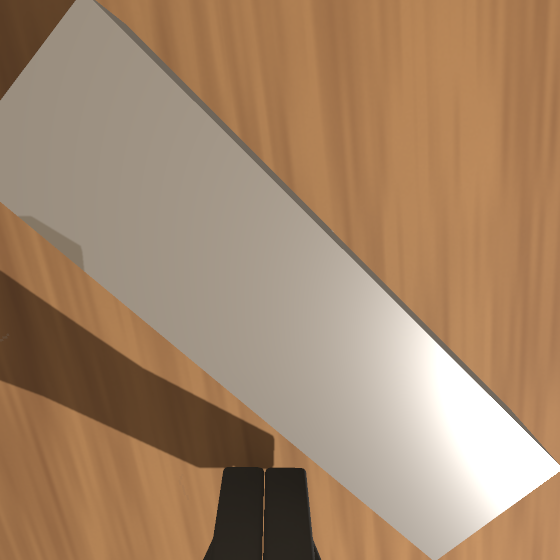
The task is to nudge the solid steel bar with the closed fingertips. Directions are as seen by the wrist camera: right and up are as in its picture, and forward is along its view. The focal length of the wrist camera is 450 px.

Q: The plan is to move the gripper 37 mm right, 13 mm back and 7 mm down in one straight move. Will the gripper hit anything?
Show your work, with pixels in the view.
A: Path of the gripper's tip: (264, 483) to (427, 540)
Height above the table: 6 mm to 21 mm
After 17 mm, a finger hits the solid steel bar at (386, 521).
Answer: Yes.
